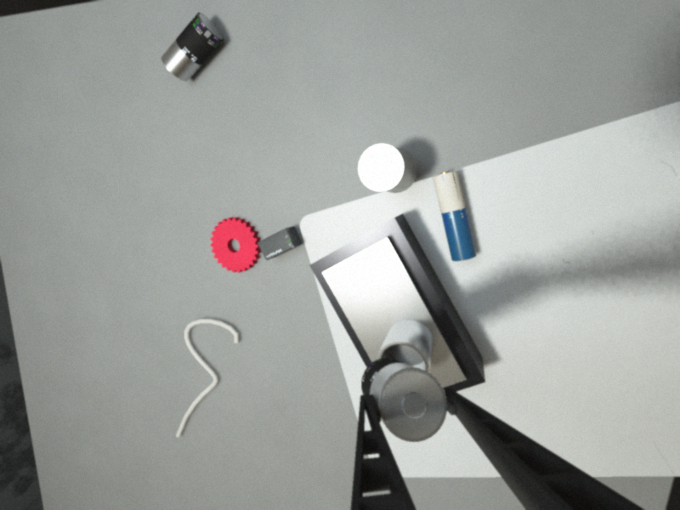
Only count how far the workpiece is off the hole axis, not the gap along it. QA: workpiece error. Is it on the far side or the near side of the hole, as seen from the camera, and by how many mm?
Near side, 11.1 mm

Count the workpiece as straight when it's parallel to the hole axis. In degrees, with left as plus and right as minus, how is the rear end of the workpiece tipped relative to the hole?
-14°

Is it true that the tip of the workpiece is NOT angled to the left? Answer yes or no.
no

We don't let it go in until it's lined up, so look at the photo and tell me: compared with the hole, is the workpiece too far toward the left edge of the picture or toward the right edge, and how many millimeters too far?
Toward the left edge, 5.0 mm

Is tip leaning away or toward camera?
away

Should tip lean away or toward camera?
toward

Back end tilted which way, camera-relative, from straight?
Toward the camera.
